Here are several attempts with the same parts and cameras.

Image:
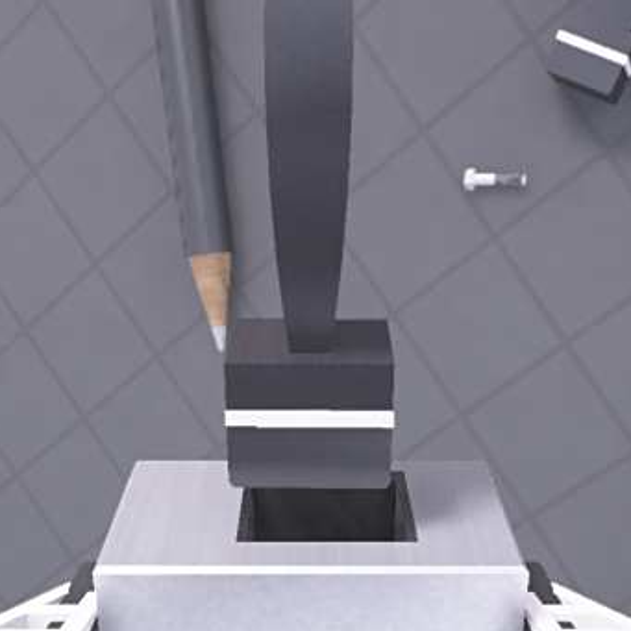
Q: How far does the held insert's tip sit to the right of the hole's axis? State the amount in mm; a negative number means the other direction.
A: -1.9

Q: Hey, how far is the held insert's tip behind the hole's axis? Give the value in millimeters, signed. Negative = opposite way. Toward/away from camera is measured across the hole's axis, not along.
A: 0.2
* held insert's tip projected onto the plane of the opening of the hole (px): (310, 503)

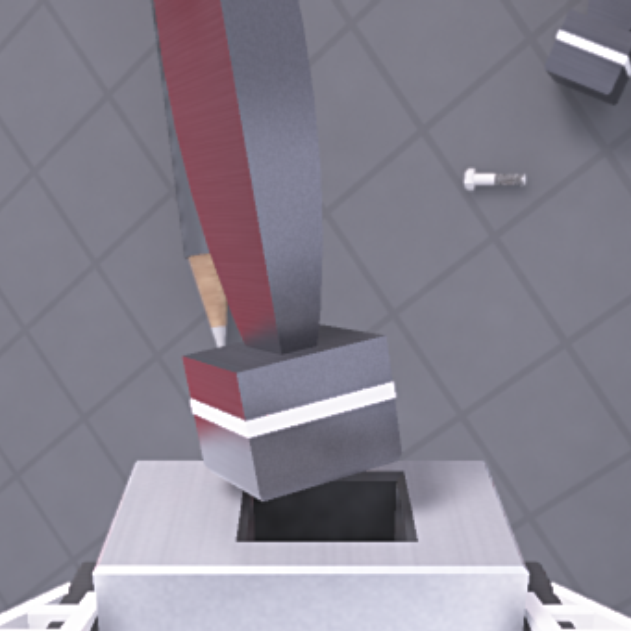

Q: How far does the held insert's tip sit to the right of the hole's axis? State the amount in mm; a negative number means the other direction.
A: -3.1

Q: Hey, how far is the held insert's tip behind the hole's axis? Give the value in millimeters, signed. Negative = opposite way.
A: 0.0
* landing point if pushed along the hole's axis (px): (300, 504)

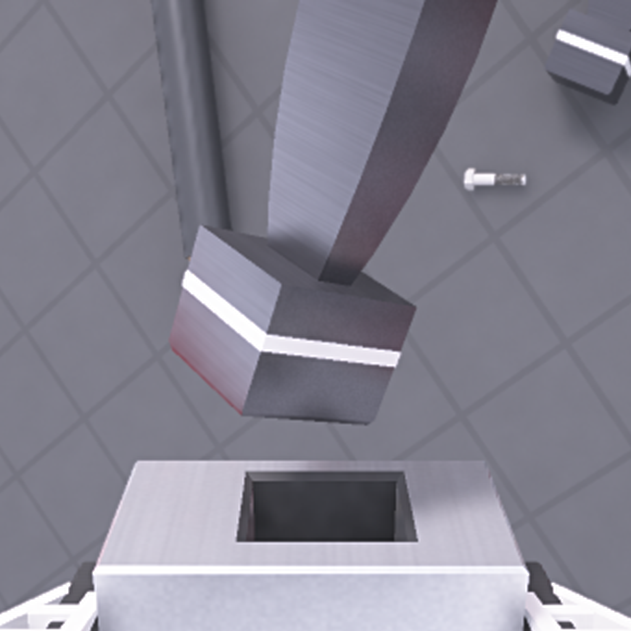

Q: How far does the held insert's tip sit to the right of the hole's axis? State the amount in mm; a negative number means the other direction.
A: -6.8

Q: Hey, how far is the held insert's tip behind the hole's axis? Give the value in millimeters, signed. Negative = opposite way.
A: -0.2
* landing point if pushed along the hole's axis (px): (271, 505)

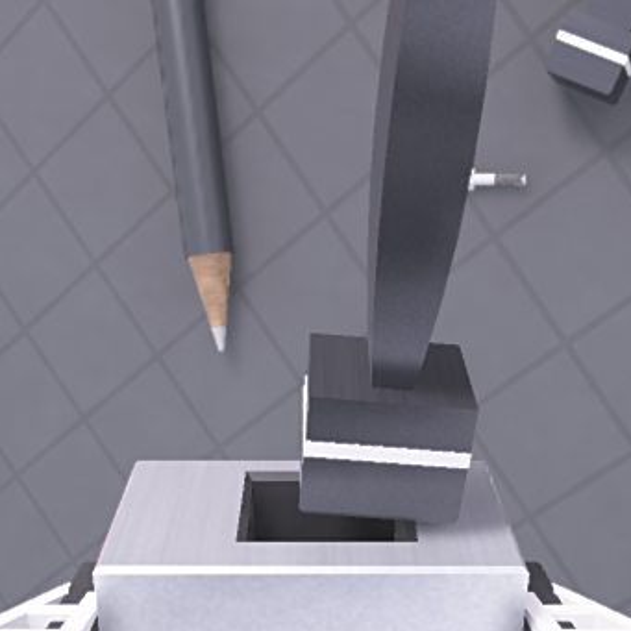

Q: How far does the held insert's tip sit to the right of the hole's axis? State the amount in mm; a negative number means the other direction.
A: 5.9

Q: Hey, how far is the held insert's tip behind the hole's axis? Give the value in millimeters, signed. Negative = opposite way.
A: -0.2
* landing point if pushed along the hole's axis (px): (373, 505)

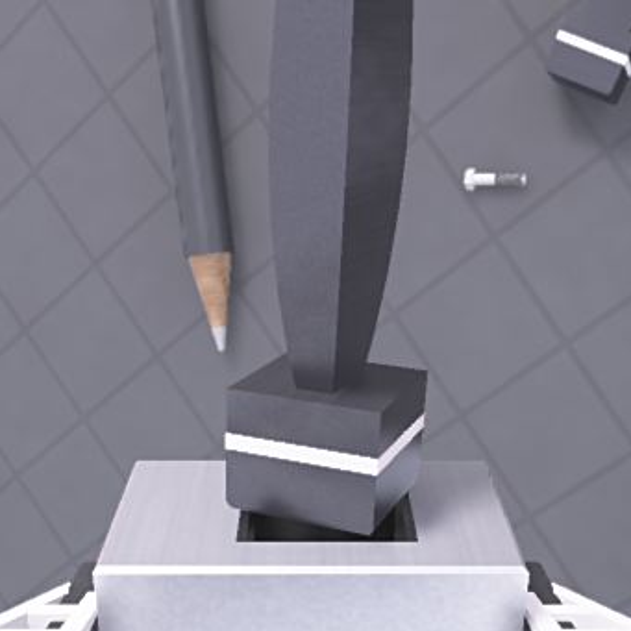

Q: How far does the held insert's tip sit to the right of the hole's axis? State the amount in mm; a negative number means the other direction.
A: 0.0

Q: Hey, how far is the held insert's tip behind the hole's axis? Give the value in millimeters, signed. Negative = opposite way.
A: 0.0
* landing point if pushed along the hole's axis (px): (325, 503)
